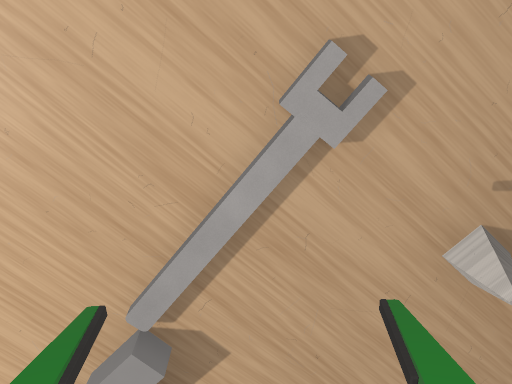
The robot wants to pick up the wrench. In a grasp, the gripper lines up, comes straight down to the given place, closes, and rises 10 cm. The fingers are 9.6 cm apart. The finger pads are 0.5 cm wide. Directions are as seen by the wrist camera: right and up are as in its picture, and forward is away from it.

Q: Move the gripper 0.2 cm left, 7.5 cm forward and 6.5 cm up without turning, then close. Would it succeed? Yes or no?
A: No

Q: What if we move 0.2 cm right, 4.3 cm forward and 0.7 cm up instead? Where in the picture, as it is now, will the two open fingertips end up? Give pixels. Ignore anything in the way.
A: (142, 269) and (356, 263)

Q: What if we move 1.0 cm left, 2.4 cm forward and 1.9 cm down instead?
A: (101, 340) and (337, 336)
